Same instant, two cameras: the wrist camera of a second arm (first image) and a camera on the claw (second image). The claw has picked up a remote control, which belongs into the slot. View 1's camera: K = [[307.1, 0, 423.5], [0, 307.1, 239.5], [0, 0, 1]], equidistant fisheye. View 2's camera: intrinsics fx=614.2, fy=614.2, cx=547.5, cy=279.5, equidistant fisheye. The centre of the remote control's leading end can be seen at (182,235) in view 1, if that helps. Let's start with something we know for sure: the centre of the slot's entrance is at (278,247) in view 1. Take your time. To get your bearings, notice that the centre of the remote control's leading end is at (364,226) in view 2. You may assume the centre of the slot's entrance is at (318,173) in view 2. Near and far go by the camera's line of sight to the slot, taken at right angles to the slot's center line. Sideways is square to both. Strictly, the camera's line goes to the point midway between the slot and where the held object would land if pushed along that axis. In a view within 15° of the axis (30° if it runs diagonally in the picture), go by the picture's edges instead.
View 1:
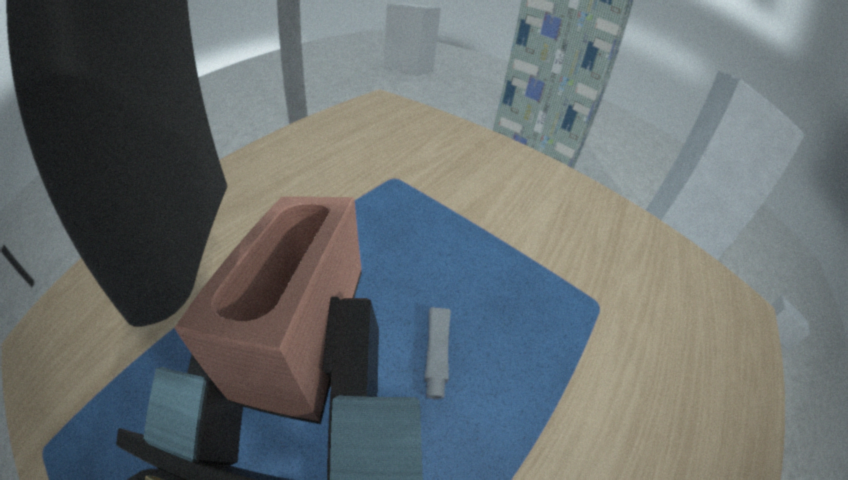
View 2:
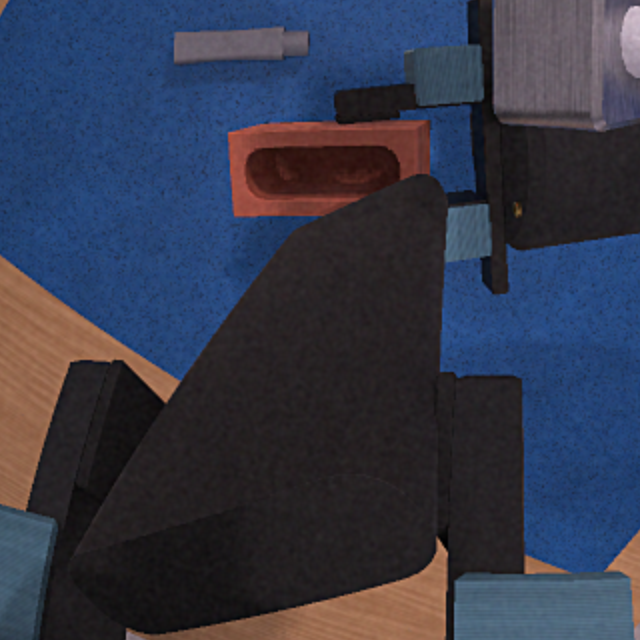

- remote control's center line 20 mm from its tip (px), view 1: (144,142)
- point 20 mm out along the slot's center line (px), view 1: (260,169)
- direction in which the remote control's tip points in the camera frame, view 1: [0.02, 0.80, 0.61]
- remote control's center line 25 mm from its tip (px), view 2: (349,258)
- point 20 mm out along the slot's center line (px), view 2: (296,186)
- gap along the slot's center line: 13.3 mm
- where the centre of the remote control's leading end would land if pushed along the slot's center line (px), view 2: (375,214)
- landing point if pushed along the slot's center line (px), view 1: (204,286)

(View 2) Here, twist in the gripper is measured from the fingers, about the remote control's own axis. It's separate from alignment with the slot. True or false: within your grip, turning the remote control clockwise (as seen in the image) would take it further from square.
False

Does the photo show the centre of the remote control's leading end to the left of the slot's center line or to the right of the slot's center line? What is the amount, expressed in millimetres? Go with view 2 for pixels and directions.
16.1 mm right

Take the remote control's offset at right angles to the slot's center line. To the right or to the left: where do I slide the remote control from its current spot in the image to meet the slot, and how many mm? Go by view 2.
To the left, 16.1 mm

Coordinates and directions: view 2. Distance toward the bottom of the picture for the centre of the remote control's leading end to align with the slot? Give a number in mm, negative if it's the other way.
-13.0

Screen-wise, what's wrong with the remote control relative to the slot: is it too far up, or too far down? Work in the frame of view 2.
It's too far down on the screen.

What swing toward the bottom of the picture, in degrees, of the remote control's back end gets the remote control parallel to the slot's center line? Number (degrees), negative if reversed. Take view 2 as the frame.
-3

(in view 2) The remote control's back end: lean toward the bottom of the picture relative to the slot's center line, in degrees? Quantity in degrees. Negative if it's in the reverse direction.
3

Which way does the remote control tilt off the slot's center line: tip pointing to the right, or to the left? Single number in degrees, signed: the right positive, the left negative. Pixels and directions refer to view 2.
-4

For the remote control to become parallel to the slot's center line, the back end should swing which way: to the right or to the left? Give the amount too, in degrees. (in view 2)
4° left

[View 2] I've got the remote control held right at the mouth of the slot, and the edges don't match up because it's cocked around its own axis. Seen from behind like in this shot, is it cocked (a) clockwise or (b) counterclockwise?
b

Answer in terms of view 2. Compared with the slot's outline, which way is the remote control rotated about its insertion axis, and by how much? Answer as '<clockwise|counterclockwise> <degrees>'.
counterclockwise 23

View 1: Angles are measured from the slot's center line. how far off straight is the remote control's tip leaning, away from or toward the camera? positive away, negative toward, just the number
+2°

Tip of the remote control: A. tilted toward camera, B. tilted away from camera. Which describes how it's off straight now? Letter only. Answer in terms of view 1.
B

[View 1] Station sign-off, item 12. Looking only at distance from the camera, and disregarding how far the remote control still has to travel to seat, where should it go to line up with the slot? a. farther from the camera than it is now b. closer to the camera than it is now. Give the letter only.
a

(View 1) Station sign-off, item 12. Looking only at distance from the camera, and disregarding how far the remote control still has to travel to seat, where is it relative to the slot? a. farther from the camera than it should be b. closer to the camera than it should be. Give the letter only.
b
